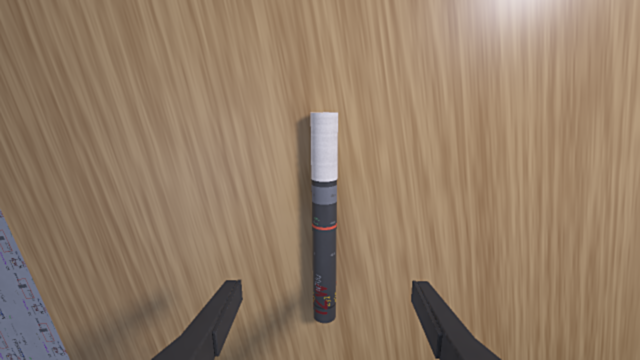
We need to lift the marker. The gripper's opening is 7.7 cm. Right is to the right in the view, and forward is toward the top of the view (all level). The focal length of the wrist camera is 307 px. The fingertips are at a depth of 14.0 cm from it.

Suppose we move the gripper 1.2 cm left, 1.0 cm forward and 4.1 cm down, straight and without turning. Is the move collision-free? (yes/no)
yes
